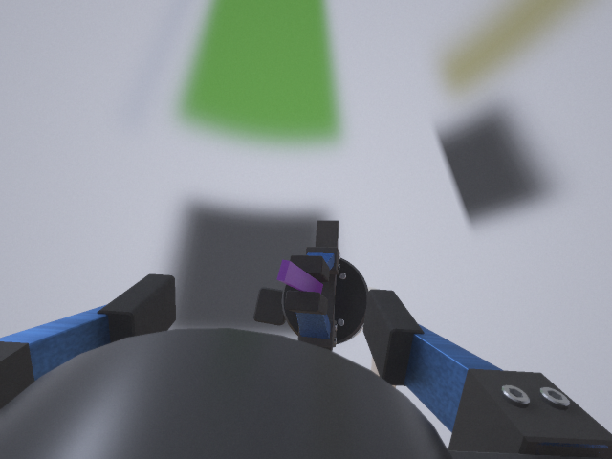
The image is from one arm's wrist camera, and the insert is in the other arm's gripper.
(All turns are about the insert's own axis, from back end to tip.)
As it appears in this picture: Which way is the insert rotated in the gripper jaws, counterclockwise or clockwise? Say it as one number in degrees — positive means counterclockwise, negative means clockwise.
-9.7

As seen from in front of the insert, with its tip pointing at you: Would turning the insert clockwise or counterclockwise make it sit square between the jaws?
Counterclockwise
